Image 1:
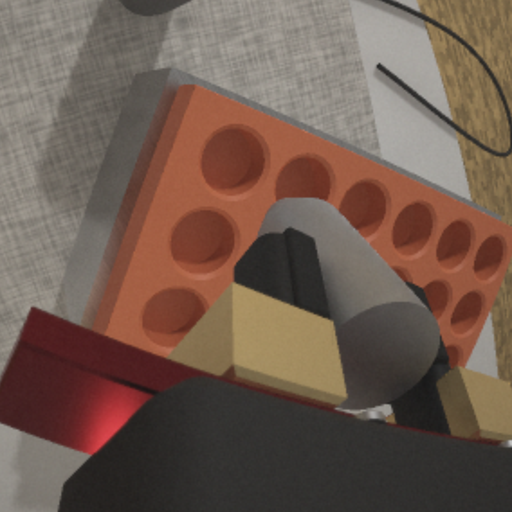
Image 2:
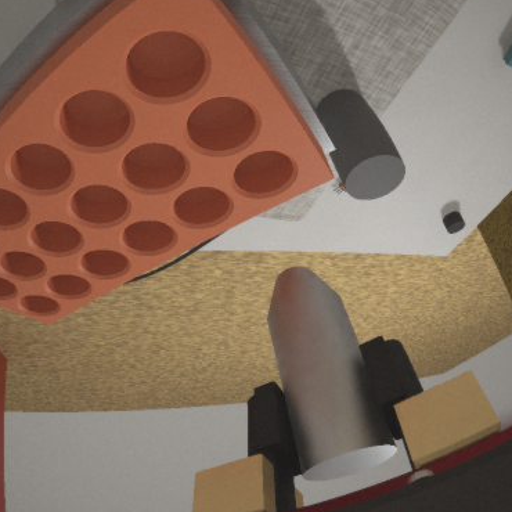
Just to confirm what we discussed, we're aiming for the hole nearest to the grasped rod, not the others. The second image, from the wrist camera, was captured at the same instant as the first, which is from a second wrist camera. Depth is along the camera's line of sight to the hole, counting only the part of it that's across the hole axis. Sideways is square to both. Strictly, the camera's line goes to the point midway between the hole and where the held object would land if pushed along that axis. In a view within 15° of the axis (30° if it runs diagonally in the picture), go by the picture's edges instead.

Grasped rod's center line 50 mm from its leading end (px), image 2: (333,406)
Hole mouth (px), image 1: (235,162)
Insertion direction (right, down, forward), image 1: [-0.33, -0.14, 0.93]

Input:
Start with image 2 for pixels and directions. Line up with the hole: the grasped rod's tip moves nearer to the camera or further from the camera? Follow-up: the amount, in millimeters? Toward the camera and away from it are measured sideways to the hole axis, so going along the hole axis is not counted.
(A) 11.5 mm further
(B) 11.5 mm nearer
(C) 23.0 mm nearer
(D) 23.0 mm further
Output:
A

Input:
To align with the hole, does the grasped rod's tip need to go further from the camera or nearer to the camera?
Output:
Further
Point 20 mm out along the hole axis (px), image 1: (254,170)
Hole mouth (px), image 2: (264,175)

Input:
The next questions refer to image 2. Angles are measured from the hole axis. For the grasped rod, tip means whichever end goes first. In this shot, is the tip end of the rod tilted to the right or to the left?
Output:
It's tilted to the left.

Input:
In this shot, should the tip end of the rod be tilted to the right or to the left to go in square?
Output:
It should be tilted to the right.

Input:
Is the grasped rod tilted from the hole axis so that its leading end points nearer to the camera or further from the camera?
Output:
Further

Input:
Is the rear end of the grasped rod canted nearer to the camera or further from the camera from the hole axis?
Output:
Nearer
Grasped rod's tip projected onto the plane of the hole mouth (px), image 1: (216,182)
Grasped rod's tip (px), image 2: (294,280)
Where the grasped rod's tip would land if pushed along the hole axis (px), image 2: (262,158)
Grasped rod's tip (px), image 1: (287,219)
